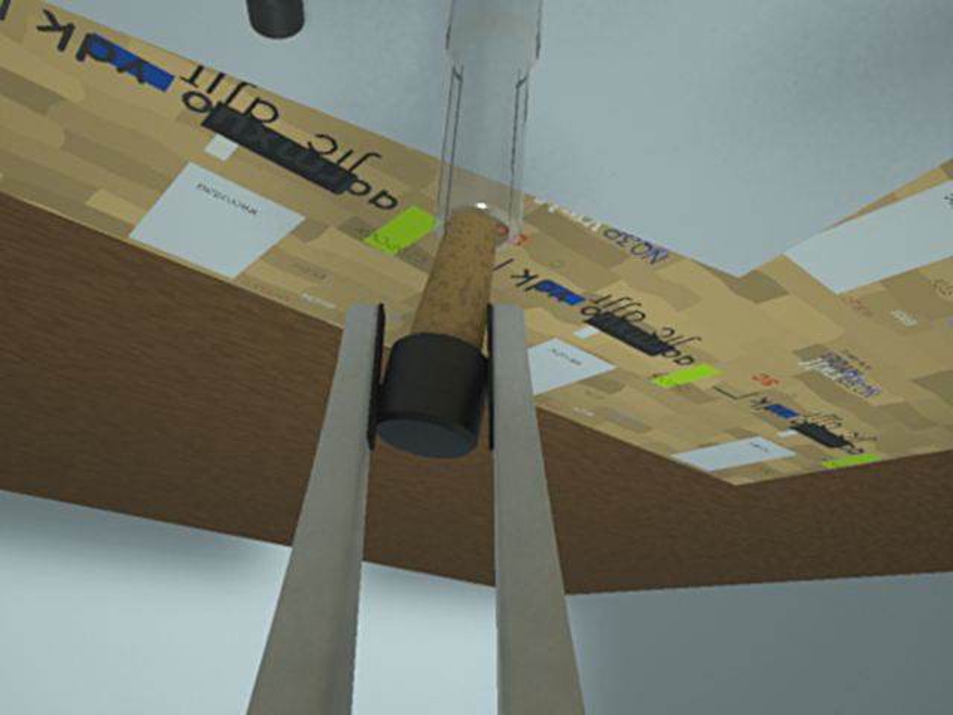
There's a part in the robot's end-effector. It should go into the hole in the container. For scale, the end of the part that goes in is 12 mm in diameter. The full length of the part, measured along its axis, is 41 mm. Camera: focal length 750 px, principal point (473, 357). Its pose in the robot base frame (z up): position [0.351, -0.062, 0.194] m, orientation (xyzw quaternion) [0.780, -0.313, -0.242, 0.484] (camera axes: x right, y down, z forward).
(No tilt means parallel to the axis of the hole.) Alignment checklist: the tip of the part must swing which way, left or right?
left
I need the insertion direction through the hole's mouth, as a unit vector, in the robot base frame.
[0.00, 0.00, -1.00]
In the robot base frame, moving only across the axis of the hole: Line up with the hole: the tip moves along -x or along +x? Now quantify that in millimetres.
3.9 mm -x
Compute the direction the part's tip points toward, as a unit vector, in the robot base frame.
[0.04, -0.12, -0.99]
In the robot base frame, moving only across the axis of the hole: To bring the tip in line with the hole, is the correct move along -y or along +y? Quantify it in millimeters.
4.4 mm -y
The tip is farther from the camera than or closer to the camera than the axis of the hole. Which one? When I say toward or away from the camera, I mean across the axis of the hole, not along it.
Closer
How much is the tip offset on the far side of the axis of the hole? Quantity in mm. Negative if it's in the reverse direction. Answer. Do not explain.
-5.9
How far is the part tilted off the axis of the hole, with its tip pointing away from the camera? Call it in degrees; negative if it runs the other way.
3
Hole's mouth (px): (476, 232)
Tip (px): (472, 230)
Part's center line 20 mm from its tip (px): (449, 325)
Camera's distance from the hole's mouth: 14.2 cm
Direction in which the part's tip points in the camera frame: [0.19, -0.87, 0.46]
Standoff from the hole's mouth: 3.6 mm
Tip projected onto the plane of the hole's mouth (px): (473, 213)
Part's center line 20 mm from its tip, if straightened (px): (463, 330)
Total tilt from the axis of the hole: 7 degrees
